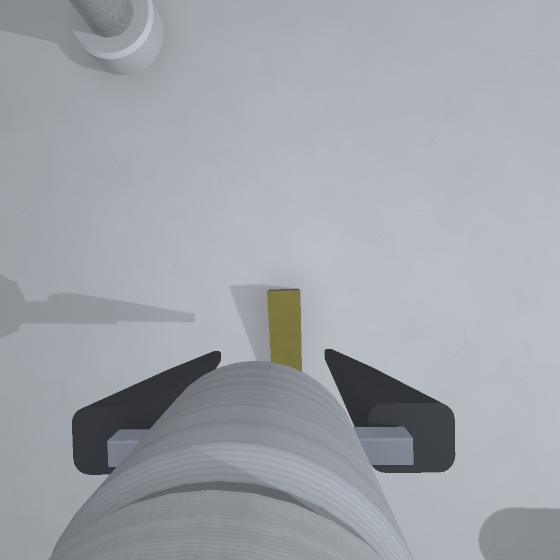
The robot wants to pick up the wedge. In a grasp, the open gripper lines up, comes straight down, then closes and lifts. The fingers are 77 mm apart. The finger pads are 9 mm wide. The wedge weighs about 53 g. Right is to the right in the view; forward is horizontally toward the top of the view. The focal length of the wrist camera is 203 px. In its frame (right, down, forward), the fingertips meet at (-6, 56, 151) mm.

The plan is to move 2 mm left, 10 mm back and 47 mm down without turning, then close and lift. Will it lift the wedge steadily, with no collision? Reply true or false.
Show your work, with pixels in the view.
Open fingertips: (233, 347) and (312, 346)
Their height above the table: 31 mm
Way in: clear.
Between the pads: nothing. They close 14 mm short of it.
Answer: false

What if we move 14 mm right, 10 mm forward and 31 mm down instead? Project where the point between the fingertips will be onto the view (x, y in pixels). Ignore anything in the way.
(289, 330)

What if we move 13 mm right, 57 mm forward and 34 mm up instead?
(292, 278)
